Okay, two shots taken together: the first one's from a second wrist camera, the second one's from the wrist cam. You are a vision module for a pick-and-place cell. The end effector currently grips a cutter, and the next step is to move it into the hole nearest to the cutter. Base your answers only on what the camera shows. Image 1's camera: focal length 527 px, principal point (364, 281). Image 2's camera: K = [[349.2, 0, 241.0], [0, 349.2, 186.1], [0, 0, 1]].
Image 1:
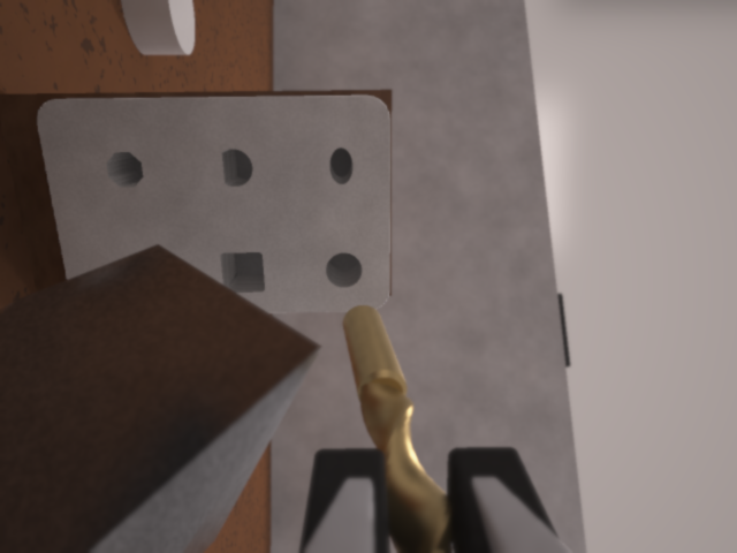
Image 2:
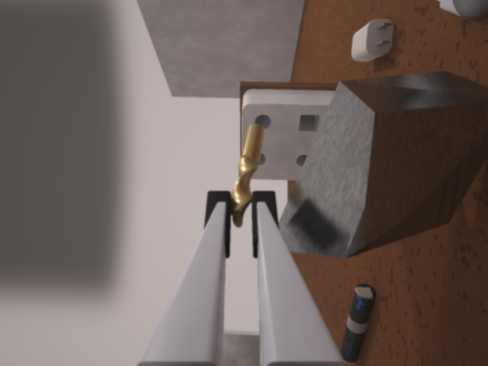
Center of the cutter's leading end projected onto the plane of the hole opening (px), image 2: (256, 111)
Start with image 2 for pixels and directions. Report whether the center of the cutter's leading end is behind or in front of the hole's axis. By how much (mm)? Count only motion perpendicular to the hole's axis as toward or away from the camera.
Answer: 7.6 mm in front
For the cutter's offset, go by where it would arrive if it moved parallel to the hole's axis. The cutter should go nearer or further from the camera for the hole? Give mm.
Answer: Further, 7.6 mm.
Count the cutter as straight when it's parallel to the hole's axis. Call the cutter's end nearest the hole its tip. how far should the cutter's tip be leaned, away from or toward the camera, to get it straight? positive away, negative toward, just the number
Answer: -4°
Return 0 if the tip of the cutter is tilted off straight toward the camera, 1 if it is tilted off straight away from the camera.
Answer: 1
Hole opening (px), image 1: (344, 270)
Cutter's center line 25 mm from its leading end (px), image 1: (375, 369)
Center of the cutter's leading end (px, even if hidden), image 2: (256, 130)
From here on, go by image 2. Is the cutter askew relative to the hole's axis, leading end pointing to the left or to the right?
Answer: Right
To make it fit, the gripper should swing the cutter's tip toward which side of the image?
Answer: Left
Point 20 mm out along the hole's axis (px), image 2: (262, 138)
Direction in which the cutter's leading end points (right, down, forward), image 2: [0.13, -0.60, 0.78]
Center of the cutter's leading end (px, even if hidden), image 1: (361, 321)
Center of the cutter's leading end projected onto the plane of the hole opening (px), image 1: (358, 293)
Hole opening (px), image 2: (262, 122)
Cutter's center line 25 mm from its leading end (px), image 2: (251, 152)
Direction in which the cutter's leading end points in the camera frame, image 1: [-0.13, -0.36, 0.92]
